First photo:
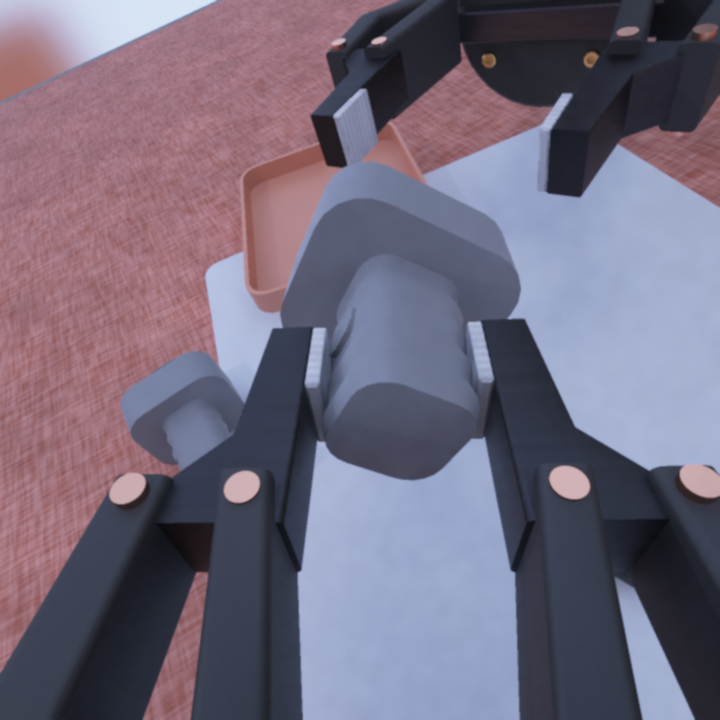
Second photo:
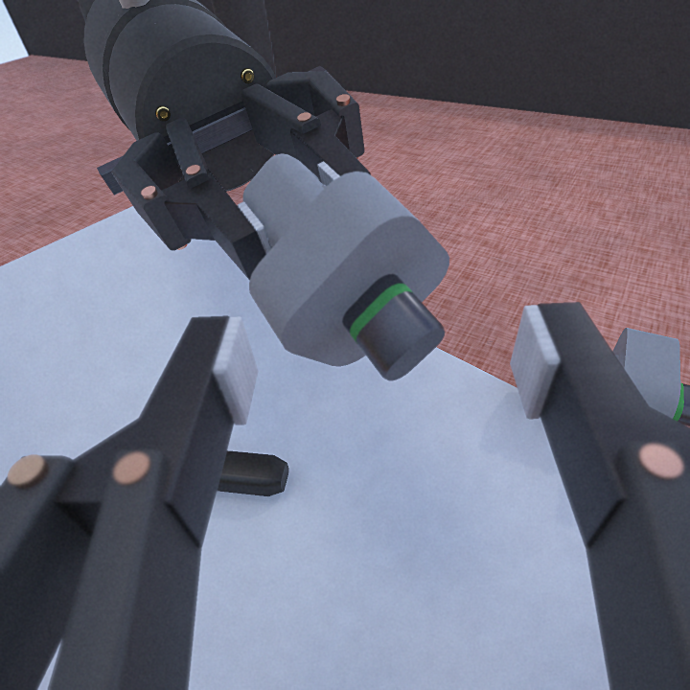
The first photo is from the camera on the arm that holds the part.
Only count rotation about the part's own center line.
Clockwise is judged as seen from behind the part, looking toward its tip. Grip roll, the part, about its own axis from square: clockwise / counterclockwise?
clockwise
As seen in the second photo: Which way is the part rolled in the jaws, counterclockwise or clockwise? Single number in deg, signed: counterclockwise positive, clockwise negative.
29
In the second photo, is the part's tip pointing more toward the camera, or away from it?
toward
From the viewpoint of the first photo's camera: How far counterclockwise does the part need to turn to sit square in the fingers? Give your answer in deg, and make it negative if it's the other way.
29
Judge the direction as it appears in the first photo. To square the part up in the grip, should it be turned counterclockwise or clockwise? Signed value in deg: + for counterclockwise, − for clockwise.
29
